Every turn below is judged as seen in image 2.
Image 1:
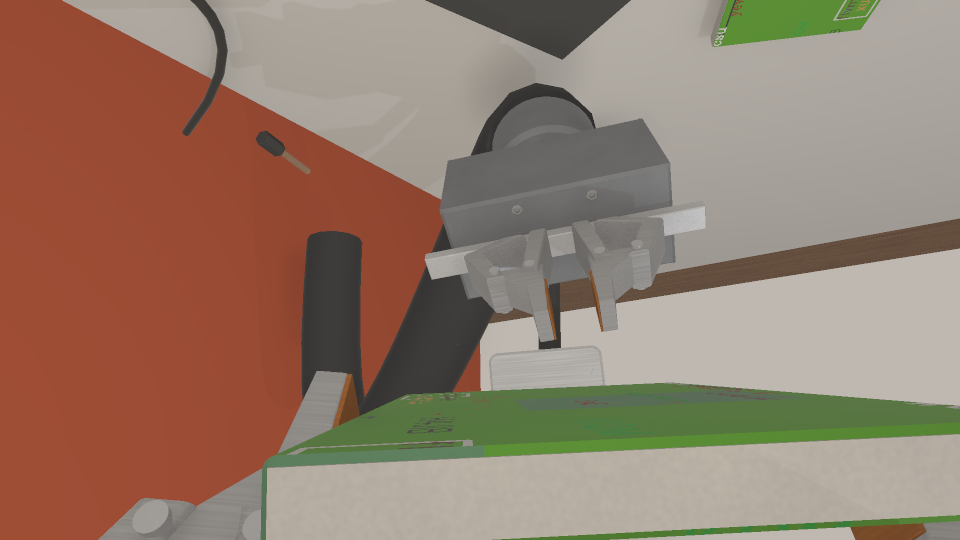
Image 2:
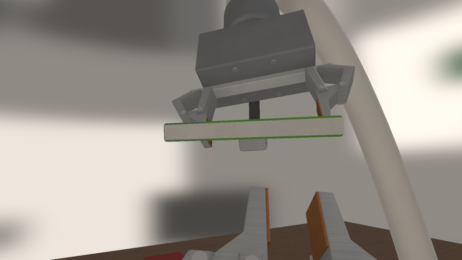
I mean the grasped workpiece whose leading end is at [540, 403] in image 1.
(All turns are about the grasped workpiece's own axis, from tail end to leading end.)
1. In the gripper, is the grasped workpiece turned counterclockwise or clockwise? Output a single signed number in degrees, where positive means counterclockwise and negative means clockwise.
-7

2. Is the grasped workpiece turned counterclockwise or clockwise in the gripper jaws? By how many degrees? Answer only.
7° clockwise
